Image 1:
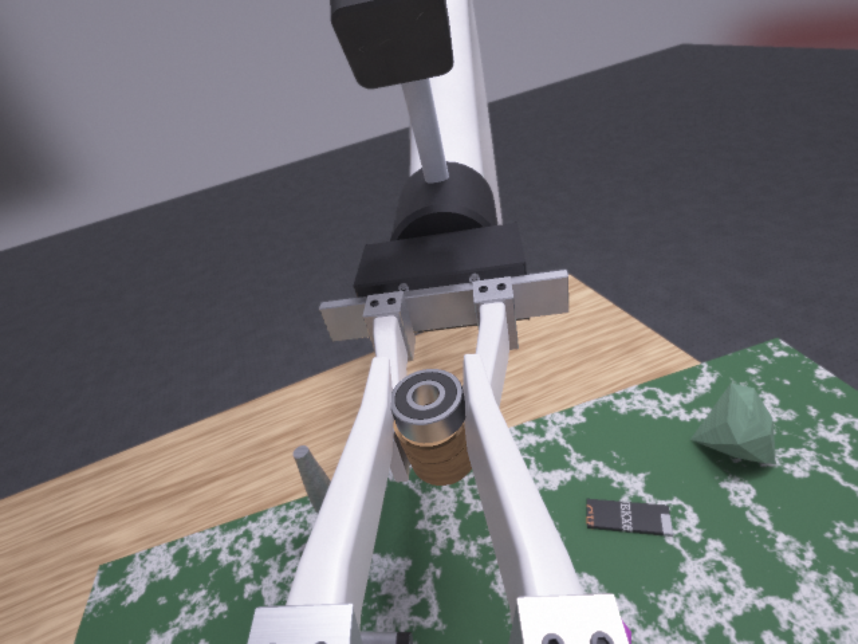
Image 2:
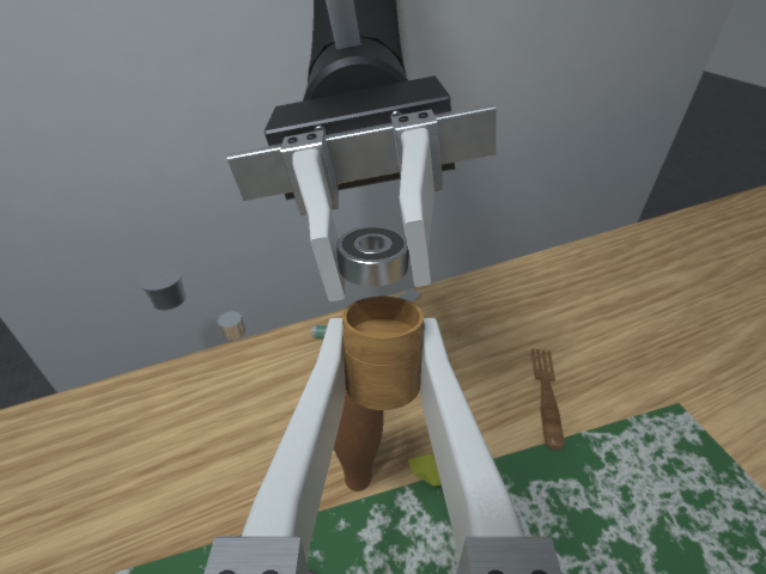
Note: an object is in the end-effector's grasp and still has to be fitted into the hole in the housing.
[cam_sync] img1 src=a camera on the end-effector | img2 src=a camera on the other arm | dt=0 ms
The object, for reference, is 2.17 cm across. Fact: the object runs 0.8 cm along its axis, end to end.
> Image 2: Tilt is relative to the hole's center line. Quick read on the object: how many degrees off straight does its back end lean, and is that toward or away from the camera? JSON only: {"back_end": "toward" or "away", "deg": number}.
{"back_end": "toward", "deg": 9}

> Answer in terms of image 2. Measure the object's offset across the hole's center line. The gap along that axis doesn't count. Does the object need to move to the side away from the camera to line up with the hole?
No

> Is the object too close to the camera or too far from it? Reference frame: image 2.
Too far

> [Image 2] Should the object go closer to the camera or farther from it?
Closer

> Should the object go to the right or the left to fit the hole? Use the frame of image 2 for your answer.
It should go to the right.
